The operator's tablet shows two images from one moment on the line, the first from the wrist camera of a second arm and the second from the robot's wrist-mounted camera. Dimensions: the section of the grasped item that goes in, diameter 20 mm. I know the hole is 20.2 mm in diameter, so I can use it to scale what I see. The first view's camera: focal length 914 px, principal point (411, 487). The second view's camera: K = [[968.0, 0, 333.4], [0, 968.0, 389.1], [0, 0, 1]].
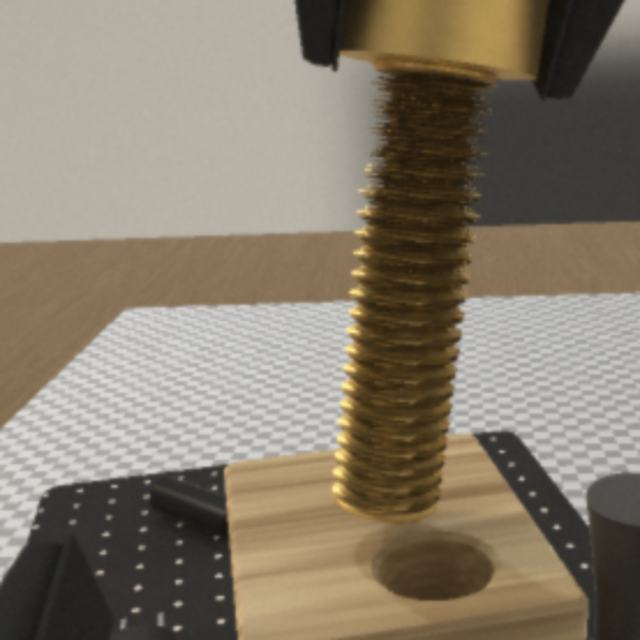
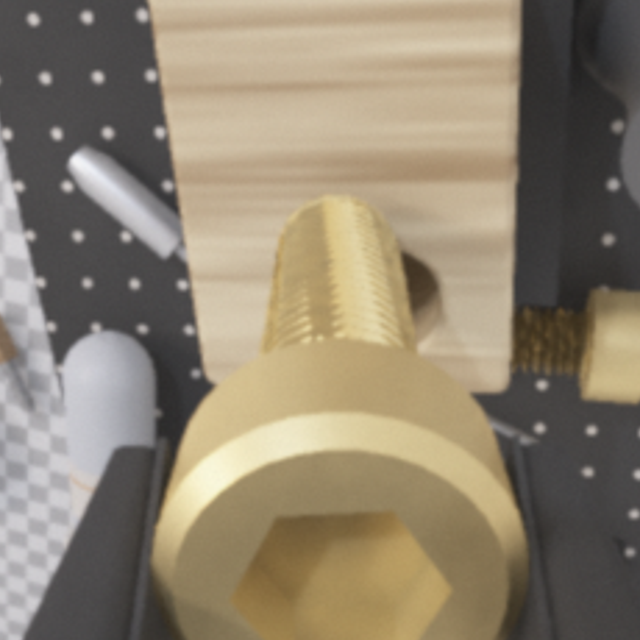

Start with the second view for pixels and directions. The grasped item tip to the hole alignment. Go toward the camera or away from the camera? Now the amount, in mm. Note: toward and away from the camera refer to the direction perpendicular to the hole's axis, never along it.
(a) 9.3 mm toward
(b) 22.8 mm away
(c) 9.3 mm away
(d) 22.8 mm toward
c

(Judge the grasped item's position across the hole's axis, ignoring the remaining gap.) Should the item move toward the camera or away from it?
away

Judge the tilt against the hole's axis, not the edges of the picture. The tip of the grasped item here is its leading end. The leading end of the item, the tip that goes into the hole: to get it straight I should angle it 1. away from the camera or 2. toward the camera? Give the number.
2

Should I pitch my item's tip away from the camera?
No.

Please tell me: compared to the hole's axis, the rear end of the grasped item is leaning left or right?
Right
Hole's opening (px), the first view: (435, 563)
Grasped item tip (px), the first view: (385, 502)
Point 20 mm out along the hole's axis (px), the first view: (432, 460)
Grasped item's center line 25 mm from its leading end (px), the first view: (400, 367)
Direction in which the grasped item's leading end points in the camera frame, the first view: [-0.12, 0.93, 0.36]
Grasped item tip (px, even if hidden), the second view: (337, 252)
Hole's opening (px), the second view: (383, 304)
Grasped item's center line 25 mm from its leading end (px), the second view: (337, 308)
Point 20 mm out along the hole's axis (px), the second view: (367, 359)
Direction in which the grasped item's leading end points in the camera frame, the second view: [0.00, -0.44, 0.90]
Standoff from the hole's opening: 6.7 mm
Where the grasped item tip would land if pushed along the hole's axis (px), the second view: (343, 237)
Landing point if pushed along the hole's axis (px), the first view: (386, 534)

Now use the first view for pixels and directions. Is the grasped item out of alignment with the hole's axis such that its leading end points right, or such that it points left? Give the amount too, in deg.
9° left
